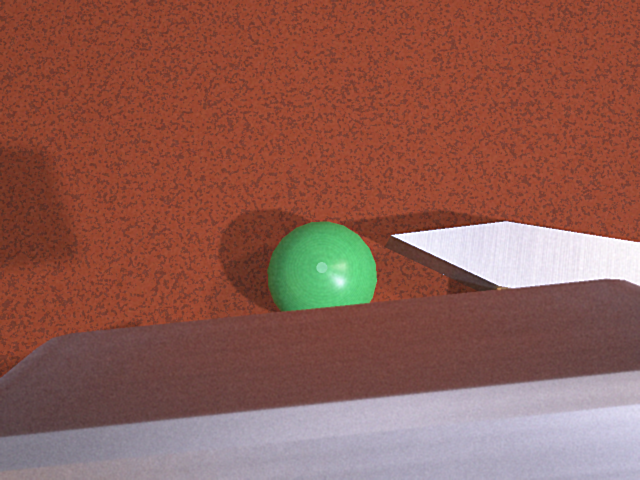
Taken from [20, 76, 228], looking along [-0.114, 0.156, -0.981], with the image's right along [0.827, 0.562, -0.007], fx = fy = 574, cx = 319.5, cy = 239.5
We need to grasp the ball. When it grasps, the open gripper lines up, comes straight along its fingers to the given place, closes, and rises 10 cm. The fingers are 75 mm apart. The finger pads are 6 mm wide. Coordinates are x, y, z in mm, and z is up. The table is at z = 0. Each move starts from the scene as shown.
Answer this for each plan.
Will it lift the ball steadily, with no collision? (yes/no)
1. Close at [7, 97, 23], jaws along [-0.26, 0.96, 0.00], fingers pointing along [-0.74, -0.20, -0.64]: yes
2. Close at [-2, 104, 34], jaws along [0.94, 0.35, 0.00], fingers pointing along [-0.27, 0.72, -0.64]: no
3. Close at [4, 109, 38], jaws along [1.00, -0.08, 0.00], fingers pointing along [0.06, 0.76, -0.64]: no
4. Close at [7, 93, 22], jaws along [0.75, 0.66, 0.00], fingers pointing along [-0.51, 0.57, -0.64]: yes
